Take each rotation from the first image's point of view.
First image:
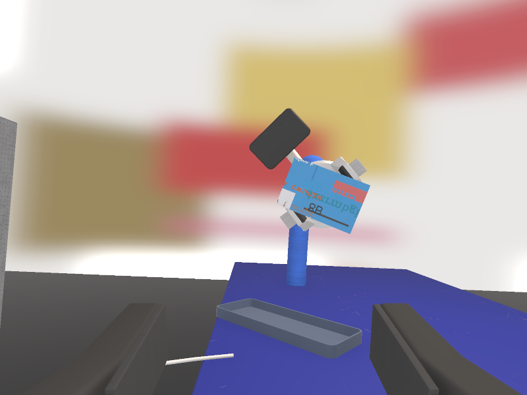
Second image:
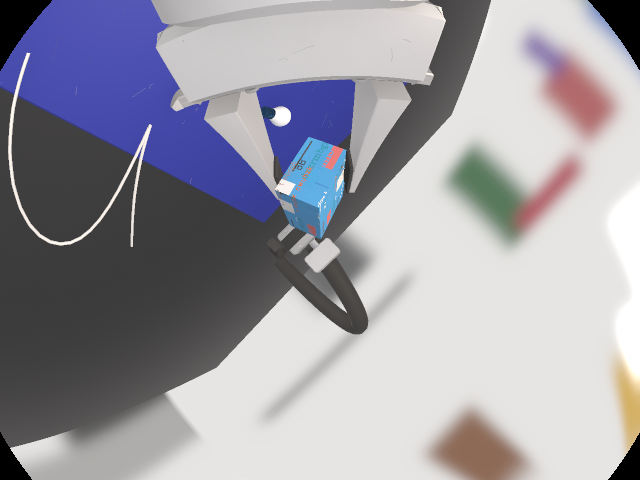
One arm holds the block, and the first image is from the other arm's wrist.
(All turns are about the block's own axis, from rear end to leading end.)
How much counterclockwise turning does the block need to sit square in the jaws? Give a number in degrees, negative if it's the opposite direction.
-31
